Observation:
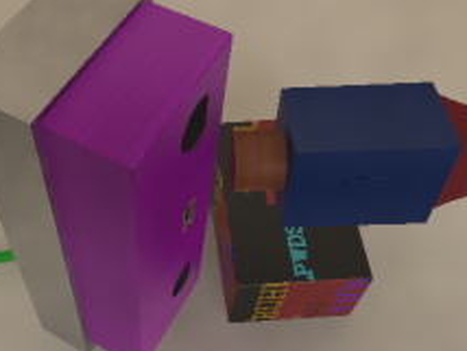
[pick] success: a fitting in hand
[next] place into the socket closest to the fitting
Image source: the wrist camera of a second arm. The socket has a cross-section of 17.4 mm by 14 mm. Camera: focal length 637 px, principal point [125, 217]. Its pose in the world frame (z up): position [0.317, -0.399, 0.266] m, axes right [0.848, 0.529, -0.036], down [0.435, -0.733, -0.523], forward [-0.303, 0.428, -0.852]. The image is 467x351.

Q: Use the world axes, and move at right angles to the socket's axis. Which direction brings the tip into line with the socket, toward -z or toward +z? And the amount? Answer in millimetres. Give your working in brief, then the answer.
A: Move toward the bottom of the picture ≈ -5.1 mm, along [0.00, -0.80, -0.60]
Move away from the viewer ≈ 3.3 mm, along [0.00, 0.60, -0.80]
z: -5.1 × -0.6 + 3.3 × -0.8 = 0.4 mm
=> +z, 0.4 mm
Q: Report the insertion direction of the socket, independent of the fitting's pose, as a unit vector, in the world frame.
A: [-1.00, 0.00, 0.00]
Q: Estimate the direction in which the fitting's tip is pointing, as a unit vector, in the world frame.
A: [-0.85, -0.53, -0.03]
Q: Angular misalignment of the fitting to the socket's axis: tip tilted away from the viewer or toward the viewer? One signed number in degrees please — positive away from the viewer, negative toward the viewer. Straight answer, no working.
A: -19
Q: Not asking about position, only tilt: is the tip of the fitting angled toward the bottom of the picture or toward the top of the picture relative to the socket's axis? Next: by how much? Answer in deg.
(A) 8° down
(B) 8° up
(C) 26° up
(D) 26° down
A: D
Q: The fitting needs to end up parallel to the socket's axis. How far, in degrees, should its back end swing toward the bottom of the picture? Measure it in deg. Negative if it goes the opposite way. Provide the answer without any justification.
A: 26
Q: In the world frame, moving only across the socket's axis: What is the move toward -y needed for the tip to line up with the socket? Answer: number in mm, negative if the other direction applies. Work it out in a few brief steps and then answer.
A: Move toward the bottom of the picture ≈ -5.1 mm, along [0.00, -0.80, -0.60]
Move away from the viewer ≈ 3.3 mm, along [0.00, 0.60, -0.80]
y: -5.1 × -0.8 + 3.3 × 0.6 = 6.1 mm
=> -6.1
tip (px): [232, 161]
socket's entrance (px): [197, 123]
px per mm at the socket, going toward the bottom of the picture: 3.8
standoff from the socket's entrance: 13.3 mm
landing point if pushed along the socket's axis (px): [186, 140]
